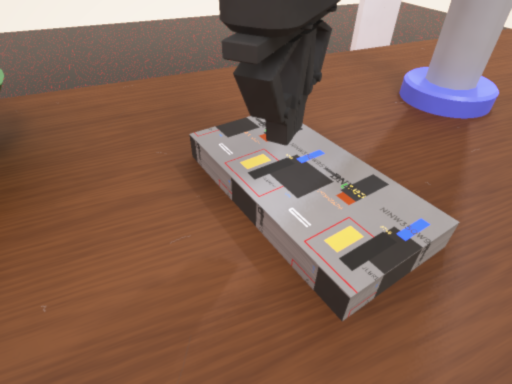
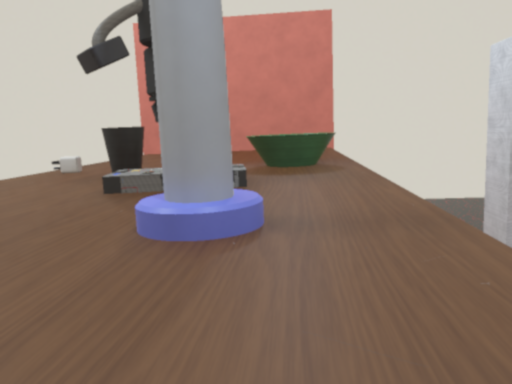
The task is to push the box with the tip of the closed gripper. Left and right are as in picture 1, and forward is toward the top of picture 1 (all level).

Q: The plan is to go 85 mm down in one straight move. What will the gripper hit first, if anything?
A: The box
